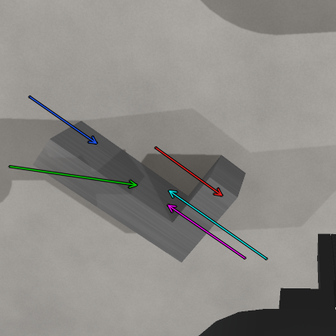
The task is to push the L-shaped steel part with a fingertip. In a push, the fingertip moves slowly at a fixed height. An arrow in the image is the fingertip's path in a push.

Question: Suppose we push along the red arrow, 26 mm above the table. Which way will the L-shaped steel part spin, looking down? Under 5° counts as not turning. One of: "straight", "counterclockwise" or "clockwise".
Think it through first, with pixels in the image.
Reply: The push goes from [155, 147] to [221, 195].
In the image, it goes mostly right.
The center of mass is at [153, 192]. Projected to the push's height, it's at [146, 201].
The push's line passes above the center of mass.
Pushing right, above the center of mass, turns it clockwise.
Answer: clockwise
